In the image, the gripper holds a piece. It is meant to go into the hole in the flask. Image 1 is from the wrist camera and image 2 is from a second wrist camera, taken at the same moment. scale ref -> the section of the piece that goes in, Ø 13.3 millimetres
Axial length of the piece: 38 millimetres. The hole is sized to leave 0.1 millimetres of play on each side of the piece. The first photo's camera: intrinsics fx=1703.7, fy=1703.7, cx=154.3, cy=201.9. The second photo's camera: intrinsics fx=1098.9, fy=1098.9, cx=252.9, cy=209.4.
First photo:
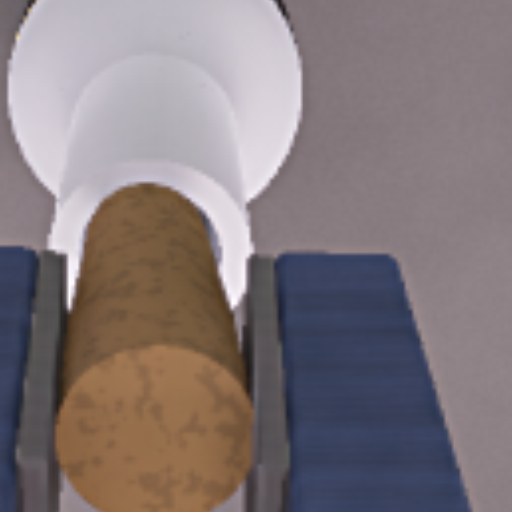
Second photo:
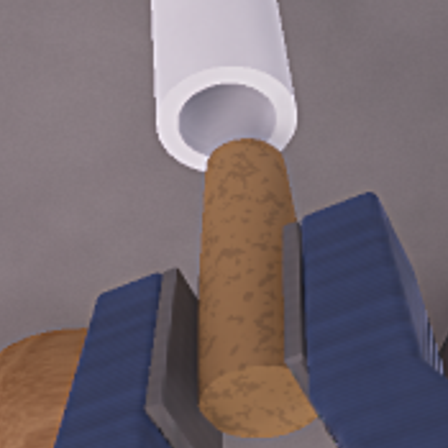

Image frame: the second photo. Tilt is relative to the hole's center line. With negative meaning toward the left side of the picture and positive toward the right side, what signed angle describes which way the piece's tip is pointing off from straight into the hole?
+2°

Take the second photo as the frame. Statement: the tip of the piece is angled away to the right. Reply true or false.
true

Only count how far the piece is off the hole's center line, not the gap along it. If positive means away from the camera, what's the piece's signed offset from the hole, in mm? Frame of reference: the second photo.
+3.5 mm

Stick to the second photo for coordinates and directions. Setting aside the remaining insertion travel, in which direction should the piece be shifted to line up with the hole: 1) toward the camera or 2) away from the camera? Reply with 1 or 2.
1

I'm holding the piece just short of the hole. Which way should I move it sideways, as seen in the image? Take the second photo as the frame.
Left.
